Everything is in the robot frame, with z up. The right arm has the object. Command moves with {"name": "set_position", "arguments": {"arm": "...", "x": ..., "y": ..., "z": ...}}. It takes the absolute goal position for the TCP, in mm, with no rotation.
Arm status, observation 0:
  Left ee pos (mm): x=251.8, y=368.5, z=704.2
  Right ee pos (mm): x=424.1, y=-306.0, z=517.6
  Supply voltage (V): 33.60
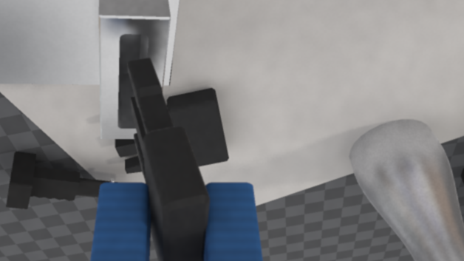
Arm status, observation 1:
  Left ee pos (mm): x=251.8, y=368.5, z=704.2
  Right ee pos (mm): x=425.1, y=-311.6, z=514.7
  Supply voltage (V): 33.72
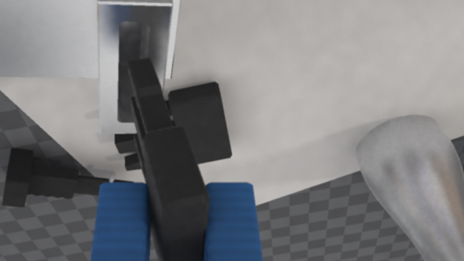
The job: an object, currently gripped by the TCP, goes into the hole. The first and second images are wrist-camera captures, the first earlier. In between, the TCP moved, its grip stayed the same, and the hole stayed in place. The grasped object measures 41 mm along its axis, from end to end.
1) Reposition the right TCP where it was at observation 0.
{"name": "set_position", "arguments": {"arm": "right", "x": 424.1, "y": -306.0, "z": 517.6}}
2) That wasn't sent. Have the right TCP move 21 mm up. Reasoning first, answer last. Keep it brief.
Now at x=425.1, y=-311.6, z=514.7
Move by x=0.0, y=0.0, z=21.0
x: 425.1 + 0.0 = 425.1
y: -311.6 + 0.0 = -311.6
z: 514.7 + 21.0 = 535.7
=> {"name": "set_position", "arguments": {"arm": "right", "x": 425.1, "y": -311.6, "z": 535.7}}
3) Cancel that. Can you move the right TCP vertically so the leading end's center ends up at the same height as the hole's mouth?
{"name": "set_position", "arguments": {"arm": "right", "x": 425.1, "y": -311.6, "z": 510.4}}
